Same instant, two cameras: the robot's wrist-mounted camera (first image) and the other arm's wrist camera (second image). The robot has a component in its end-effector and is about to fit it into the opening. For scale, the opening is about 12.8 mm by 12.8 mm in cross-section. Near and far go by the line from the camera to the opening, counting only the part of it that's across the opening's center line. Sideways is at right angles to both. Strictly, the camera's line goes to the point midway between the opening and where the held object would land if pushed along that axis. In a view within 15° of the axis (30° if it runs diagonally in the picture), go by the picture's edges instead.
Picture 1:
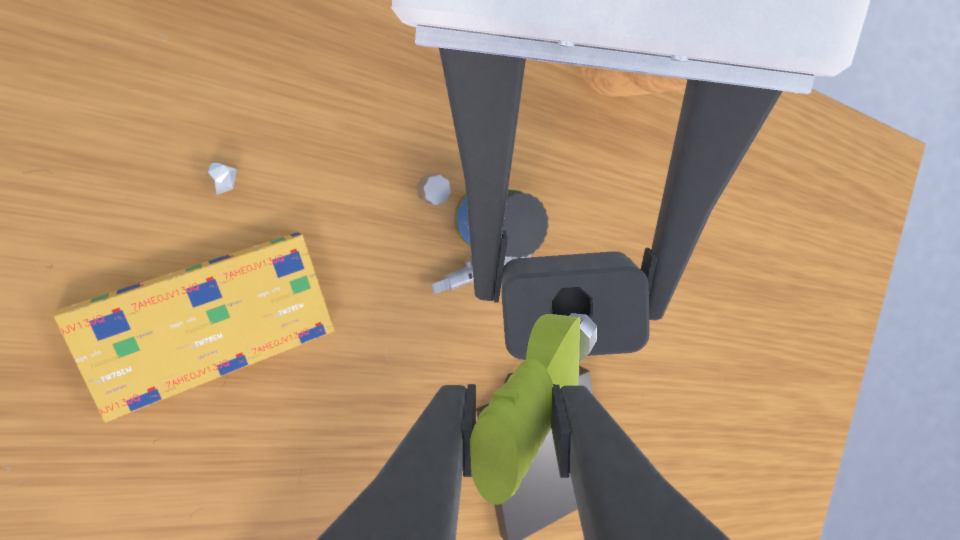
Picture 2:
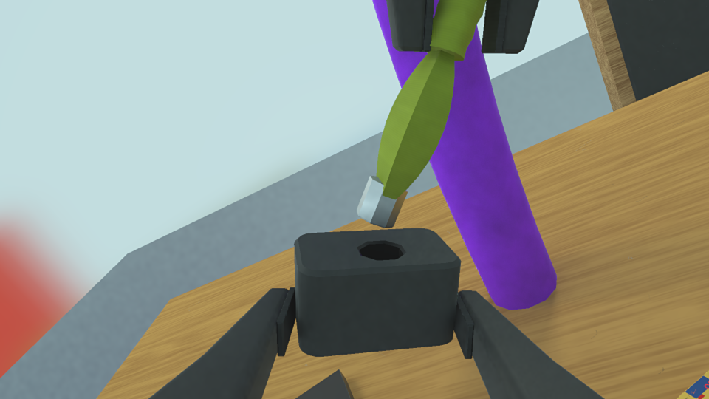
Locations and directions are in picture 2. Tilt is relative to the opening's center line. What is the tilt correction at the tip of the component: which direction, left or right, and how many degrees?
Right, 19°
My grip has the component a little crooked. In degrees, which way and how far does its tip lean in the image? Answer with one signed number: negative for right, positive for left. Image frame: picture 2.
19°
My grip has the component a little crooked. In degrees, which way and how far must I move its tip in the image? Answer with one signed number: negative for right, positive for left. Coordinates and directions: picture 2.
-19°
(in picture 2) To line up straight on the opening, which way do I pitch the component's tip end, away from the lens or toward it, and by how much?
Away from the lens, 5°
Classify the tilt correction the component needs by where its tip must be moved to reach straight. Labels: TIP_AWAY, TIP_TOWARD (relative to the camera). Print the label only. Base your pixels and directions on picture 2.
TIP_AWAY
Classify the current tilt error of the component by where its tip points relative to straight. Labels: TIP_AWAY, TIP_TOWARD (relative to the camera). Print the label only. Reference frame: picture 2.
TIP_TOWARD
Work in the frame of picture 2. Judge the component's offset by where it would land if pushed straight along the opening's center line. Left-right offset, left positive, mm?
3 mm
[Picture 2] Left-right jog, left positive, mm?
-3 mm
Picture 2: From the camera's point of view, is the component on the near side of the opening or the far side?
The far side.
